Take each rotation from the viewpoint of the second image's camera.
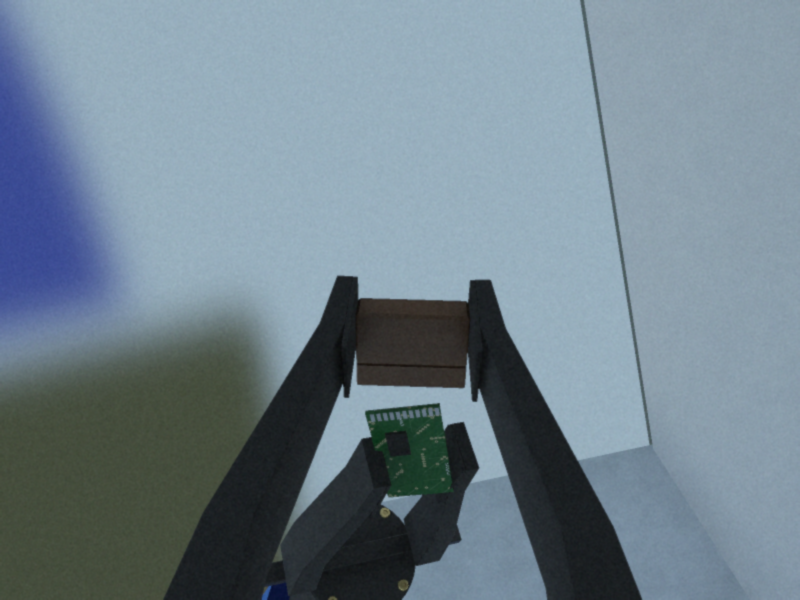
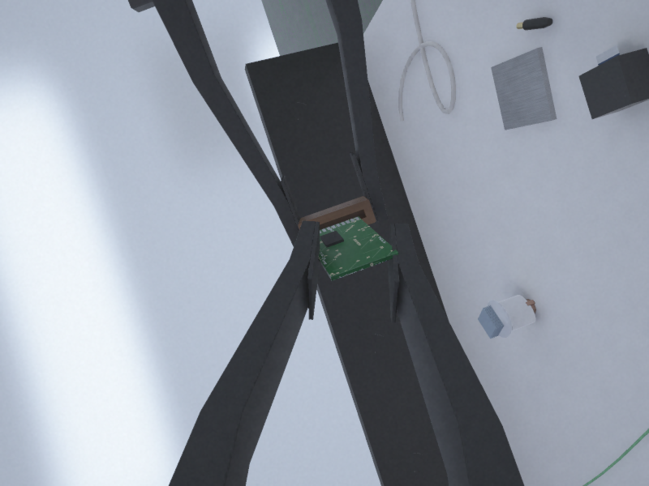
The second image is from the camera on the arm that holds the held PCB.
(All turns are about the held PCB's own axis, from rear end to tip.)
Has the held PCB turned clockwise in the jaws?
No
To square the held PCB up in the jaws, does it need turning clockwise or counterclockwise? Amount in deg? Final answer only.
17 degrees clockwise
